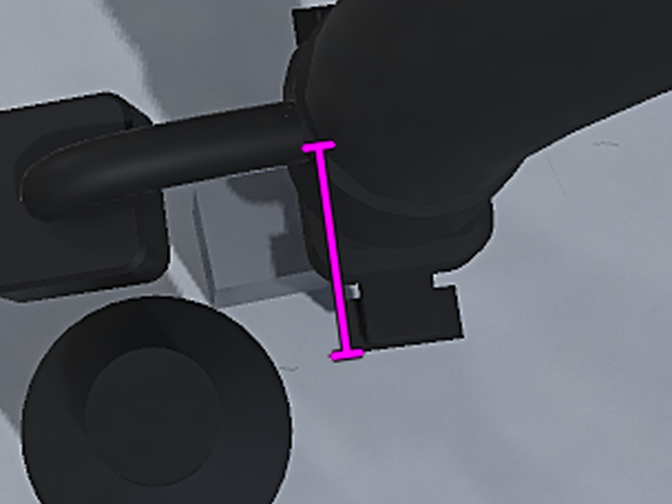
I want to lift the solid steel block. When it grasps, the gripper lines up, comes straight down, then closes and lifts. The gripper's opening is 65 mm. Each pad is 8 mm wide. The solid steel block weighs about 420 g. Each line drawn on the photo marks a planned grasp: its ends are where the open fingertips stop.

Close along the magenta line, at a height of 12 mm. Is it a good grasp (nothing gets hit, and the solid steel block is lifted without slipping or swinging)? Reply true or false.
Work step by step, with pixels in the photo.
Open fingertips: (318, 146) and (347, 354)
Way in: clear.
The fingers overlap it by 36 mm from their tips.
Width at the pads: 31 mm
Once gripped, the pads press on it head-on.
Weight: about 420 g
Center of mass: (262, 238), 19 mm horizontally from the middle of where it's gripped
The pads can hold that.
Answer: true
